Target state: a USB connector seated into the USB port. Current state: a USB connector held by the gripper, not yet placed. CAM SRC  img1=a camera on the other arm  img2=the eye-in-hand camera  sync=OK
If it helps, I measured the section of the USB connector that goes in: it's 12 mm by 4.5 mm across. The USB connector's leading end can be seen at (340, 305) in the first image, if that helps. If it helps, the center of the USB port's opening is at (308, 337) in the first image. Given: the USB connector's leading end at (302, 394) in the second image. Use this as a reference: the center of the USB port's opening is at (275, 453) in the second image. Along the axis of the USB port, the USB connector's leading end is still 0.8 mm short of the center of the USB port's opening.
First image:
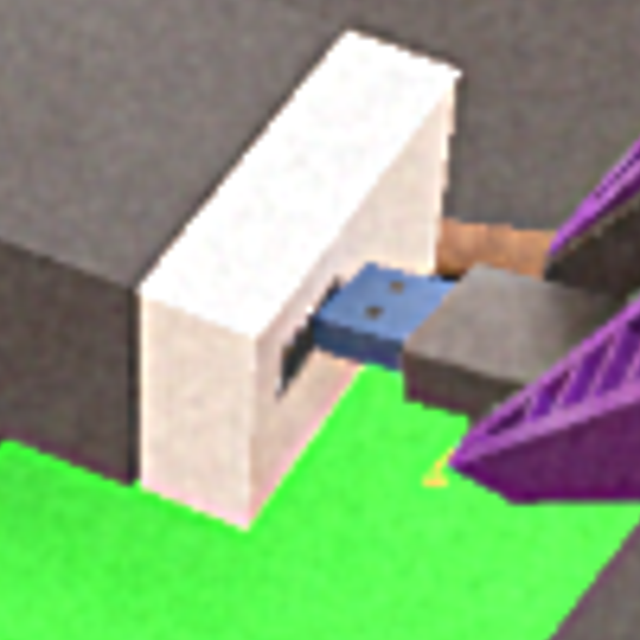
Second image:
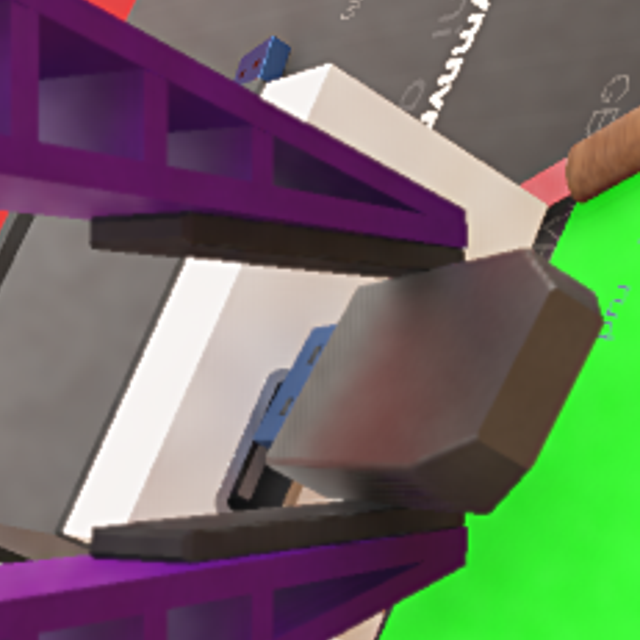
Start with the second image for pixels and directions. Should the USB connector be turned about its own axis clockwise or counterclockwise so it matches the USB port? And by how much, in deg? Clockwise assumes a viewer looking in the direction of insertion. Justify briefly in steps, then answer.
Across its tip, its midline runs from (272, 451) to (333, 338)
Matched to the USB port, that would run from (276, 453) to (328, 336)
So it's rolled about 4° clockwise
Answer: 4 degrees counterclockwise

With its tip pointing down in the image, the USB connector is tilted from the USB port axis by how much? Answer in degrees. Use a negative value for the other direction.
1

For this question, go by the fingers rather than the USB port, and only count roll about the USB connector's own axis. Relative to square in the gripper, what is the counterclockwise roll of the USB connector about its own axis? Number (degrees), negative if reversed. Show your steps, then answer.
Across its tip, its midline runs from (272, 451) to (333, 338)
Square in the fingers, that would run from (303, 459) to (302, 329)
So it's rolled about 30° clockwise
Answer: -30

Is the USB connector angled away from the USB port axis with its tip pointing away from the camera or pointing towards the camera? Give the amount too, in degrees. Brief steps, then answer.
If it were straight, the USB connector would be seen about 27° from end-on
It's seen about 17° from end-on
Its tail end leans 27 - 17 = 10° towards the camera, so its tip points away from the camera
Answer: 10 degrees away

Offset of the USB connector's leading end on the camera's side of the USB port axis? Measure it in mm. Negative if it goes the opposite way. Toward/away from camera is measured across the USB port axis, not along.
-2.1

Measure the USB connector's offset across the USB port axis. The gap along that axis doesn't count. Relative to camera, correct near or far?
Near

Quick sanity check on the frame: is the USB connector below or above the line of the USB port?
Above
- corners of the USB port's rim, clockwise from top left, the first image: (336, 283), (333, 321), (280, 392), (282, 354)
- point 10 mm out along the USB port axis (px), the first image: (392, 369)
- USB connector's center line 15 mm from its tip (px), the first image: (463, 338)
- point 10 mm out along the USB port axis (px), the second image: (326, 457)
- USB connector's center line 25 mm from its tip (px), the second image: (395, 388)
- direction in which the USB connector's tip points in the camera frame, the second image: [-0.42, 0.02, 0.91]
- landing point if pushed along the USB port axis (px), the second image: (298, 394)
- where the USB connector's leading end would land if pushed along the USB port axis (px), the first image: (333, 303)
